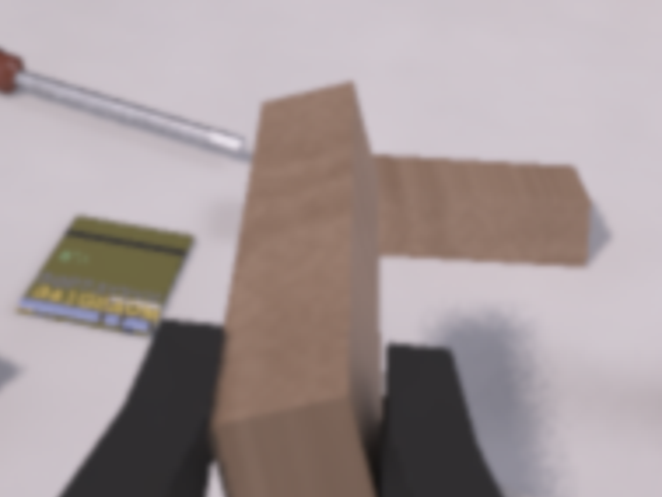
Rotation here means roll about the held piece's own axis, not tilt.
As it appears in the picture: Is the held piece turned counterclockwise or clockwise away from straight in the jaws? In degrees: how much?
Counterclockwise, 19°
